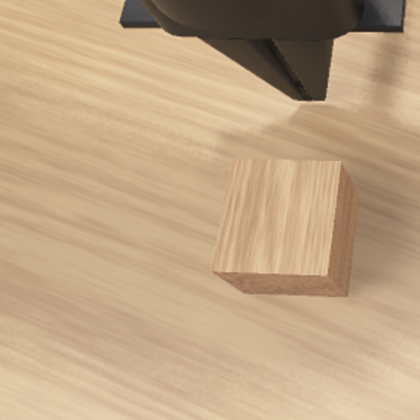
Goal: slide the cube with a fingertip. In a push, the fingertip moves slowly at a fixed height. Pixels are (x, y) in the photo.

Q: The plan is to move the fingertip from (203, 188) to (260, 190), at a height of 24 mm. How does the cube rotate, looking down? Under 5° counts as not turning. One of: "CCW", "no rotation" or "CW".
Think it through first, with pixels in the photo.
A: In the photo, it goes mostly right.
The center of mass is at (291, 229).
The push's line passes above the center of mass.
Pushing right, above the center of mass, turns it clockwise.
Answer: CW
